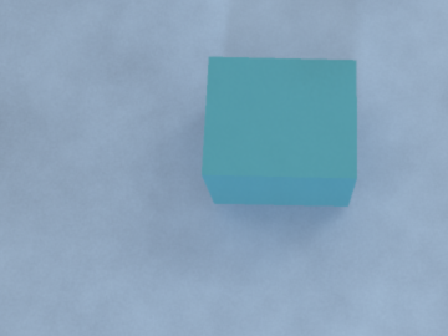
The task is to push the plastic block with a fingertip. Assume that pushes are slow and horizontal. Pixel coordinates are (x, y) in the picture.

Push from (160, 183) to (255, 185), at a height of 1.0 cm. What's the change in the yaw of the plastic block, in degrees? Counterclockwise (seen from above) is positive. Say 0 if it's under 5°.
29
